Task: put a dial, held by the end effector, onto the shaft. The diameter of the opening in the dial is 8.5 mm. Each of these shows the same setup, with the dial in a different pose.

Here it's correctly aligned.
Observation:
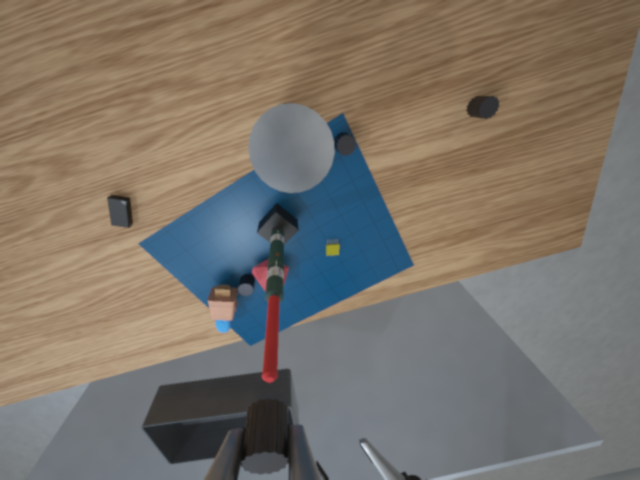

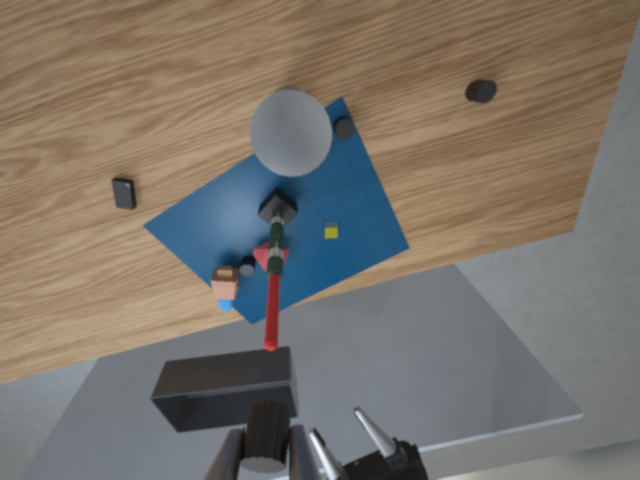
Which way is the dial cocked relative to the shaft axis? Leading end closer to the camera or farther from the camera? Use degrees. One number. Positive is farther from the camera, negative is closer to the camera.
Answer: -2.8
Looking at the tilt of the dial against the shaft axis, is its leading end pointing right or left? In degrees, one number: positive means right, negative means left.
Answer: 6.6
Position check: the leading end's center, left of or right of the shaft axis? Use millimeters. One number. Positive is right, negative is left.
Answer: 2
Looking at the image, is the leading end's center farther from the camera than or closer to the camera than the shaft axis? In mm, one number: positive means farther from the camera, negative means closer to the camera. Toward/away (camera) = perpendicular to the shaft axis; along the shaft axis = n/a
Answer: -1
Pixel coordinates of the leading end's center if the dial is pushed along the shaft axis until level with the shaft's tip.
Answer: (273, 348)
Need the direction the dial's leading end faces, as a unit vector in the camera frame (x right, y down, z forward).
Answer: [0.04, -0.58, 0.82]
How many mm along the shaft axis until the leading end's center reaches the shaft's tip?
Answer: 34 mm

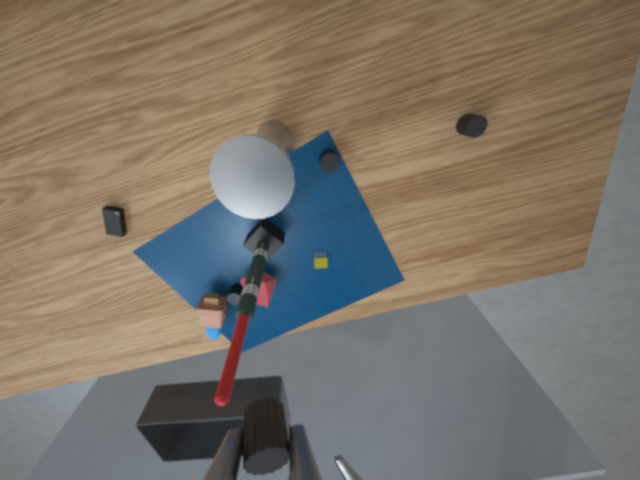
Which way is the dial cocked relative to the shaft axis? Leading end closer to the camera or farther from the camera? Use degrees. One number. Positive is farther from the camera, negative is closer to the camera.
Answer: 6.1
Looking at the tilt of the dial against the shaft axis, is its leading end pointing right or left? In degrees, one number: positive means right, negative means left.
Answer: -10.9
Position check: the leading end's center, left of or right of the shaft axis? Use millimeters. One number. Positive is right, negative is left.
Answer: 22
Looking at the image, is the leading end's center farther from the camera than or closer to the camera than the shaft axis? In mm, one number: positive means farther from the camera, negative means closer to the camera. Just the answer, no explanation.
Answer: -21
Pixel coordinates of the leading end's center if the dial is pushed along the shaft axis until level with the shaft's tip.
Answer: (266, 386)
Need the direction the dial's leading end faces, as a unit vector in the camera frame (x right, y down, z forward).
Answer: [-0.23, -0.43, 0.87]
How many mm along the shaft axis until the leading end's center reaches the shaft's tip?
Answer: 12 mm

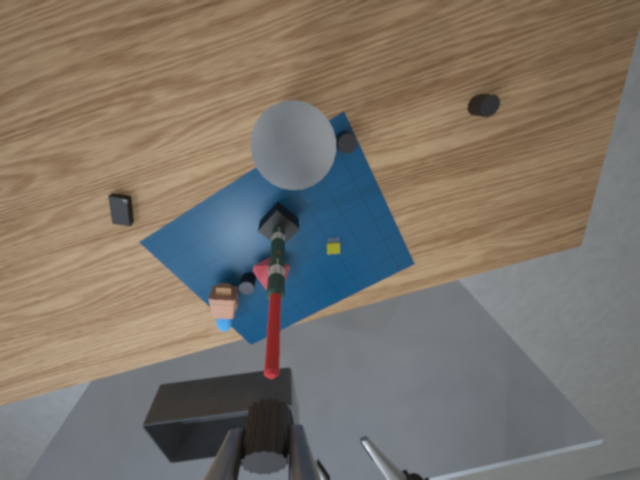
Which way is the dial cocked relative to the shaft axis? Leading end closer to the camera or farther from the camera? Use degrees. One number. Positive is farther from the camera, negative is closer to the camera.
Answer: 0.9
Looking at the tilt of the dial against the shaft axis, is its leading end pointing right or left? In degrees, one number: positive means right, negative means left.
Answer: 1.9
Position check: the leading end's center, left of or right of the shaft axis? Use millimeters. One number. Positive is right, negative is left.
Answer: 0
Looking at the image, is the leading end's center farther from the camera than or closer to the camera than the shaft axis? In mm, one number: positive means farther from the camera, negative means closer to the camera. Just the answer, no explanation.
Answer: 2
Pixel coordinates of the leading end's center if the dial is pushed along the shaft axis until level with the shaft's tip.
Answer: (270, 378)
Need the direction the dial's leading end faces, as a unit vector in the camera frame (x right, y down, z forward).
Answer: [-0.05, -0.48, 0.88]
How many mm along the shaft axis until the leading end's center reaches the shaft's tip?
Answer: 17 mm

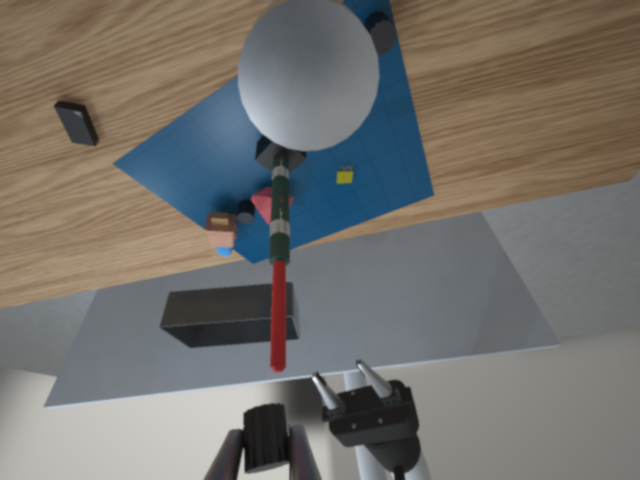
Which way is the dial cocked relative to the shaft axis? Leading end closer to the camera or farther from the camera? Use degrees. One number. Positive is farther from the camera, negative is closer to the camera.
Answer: 8.1
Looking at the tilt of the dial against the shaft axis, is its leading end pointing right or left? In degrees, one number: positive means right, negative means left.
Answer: -7.1
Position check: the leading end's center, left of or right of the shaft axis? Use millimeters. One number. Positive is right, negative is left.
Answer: -6
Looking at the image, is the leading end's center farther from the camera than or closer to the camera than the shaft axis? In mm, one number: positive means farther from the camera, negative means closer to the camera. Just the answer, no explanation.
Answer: 4
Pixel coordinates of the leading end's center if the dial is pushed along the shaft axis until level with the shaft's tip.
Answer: (265, 373)
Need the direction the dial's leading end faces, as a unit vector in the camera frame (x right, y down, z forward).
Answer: [-0.20, -0.70, 0.68]
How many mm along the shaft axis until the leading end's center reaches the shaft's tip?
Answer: 16 mm

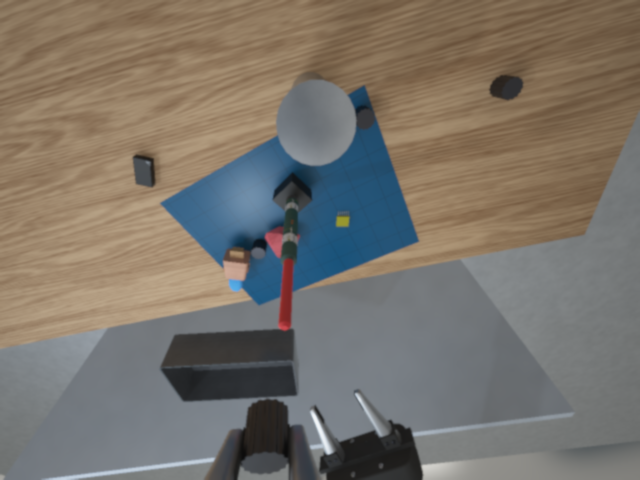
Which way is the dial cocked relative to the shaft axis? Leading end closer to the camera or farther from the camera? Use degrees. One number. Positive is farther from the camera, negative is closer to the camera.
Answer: 6.7
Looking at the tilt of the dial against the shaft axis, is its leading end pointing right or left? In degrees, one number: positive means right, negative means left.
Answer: -2.3
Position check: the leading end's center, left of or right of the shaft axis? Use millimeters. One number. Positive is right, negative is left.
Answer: -6
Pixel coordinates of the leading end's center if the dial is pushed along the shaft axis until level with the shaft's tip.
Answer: (275, 328)
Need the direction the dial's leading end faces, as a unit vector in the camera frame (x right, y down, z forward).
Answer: [-0.09, -0.49, 0.87]
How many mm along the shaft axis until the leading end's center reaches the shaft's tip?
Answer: 47 mm

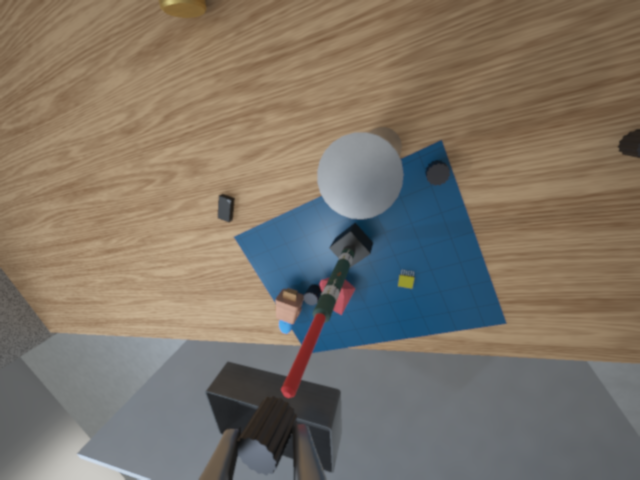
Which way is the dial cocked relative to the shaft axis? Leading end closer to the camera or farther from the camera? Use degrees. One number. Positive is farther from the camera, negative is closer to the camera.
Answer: 7.4
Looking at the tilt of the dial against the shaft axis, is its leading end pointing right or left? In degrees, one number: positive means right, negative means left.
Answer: 4.8
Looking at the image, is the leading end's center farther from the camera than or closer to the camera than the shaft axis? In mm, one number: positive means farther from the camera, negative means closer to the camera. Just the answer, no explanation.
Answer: -7
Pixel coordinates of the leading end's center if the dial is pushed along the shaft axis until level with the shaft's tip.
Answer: (290, 387)
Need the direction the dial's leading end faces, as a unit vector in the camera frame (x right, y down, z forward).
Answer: [0.35, -0.29, 0.89]
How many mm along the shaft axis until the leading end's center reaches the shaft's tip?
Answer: 14 mm

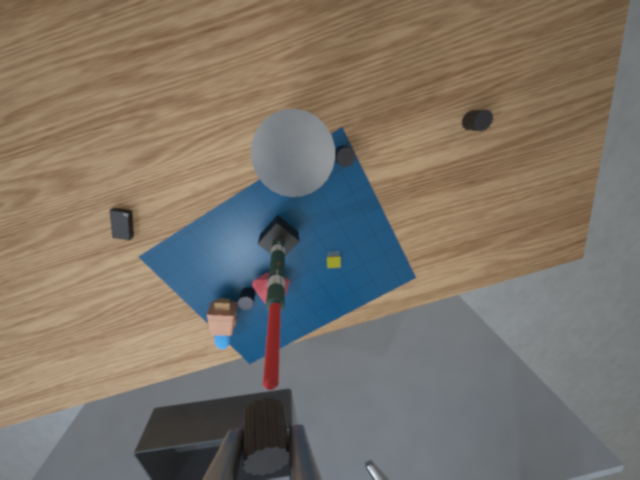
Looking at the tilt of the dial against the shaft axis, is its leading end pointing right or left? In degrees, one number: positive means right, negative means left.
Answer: -7.1
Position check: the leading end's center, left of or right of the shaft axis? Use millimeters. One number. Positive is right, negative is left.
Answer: -2
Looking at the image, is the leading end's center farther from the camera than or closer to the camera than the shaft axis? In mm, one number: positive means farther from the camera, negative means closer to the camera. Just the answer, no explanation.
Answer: 5
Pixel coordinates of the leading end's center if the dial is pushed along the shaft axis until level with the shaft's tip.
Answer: (265, 393)
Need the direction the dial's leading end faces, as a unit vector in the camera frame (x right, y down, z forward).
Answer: [-0.21, -0.42, 0.88]
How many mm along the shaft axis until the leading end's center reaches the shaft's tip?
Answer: 9 mm
